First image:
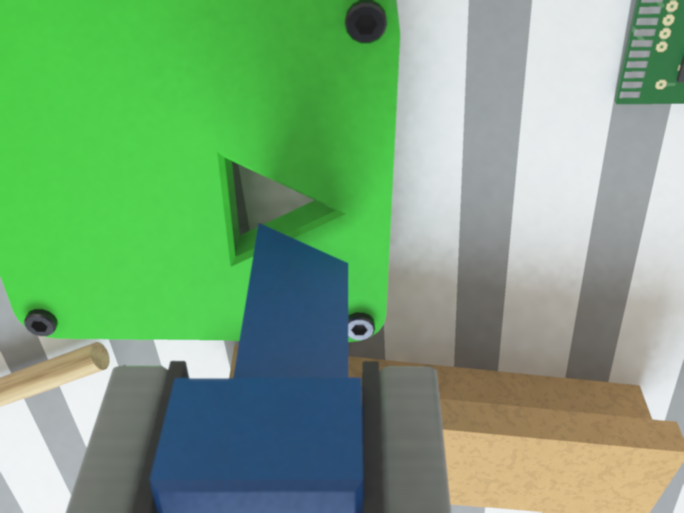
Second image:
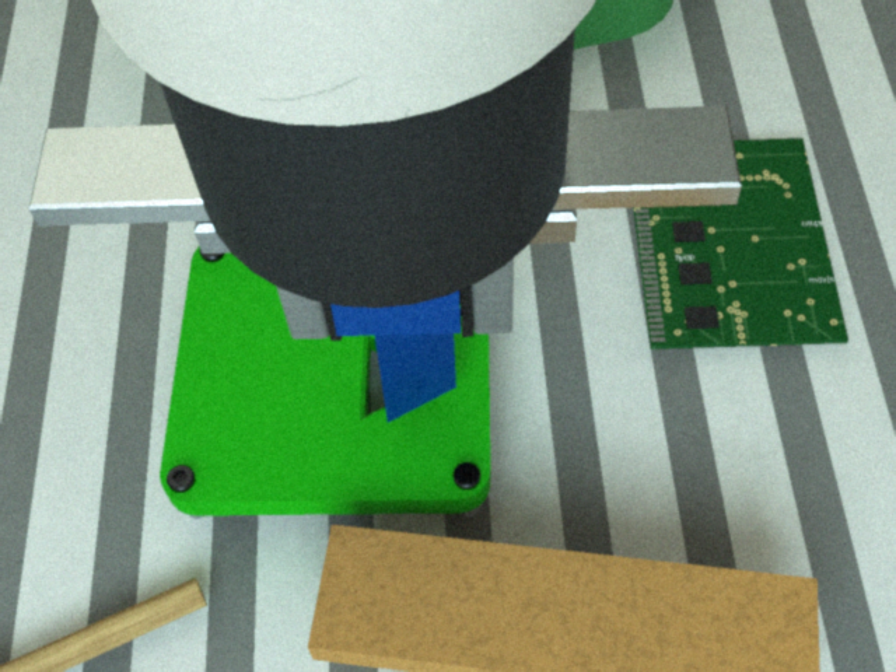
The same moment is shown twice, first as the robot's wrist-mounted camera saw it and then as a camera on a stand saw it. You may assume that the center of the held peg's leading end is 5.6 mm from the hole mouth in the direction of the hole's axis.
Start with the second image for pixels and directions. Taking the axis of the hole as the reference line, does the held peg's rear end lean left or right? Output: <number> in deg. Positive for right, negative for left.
1
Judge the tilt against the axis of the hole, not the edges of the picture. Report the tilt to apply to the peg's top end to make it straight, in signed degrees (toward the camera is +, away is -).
+2°
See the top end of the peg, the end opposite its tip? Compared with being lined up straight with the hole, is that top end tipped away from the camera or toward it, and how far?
Away from the camera, 2 degrees.
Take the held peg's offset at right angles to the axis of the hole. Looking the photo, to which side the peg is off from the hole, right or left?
Right
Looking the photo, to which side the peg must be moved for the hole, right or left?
Left
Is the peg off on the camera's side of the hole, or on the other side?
the camera's side
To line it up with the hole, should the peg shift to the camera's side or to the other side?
the other side
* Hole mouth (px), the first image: [264, 213]
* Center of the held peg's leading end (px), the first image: [291, 263]
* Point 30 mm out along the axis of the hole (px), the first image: [247, 325]
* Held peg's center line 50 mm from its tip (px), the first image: [269, 489]
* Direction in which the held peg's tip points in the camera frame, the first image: [0.01, -0.60, 0.80]
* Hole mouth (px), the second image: [393, 372]
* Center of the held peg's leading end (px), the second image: [411, 388]
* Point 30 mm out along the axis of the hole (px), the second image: [382, 305]
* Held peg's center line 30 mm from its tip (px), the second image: [403, 316]
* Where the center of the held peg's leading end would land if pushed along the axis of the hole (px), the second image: [412, 399]
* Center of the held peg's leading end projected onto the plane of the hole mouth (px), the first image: [293, 245]
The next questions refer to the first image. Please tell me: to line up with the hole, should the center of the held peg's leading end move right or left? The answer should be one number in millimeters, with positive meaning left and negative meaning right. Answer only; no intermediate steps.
6.0
